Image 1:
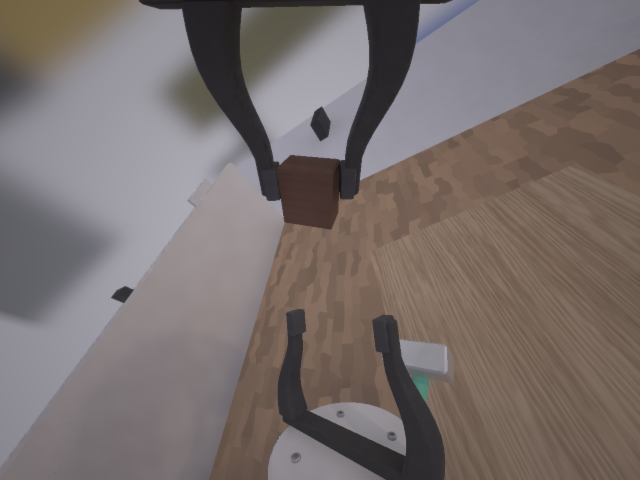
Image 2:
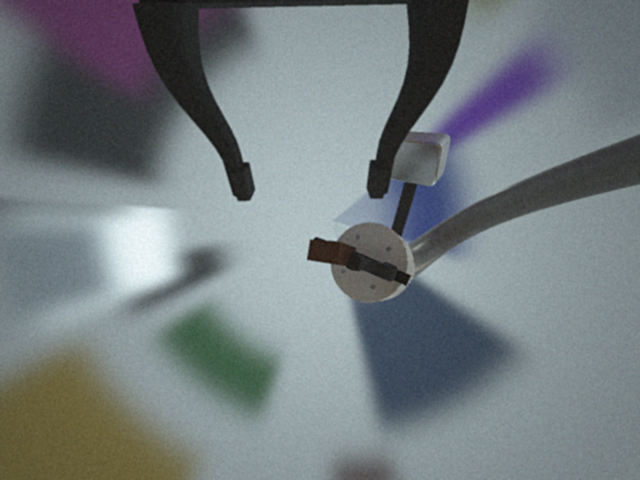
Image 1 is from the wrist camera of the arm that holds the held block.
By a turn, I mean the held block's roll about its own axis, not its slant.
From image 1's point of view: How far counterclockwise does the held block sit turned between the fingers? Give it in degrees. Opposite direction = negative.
-16
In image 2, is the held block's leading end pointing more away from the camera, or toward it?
Toward
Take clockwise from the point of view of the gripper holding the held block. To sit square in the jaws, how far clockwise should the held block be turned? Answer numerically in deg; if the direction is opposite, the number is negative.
-16
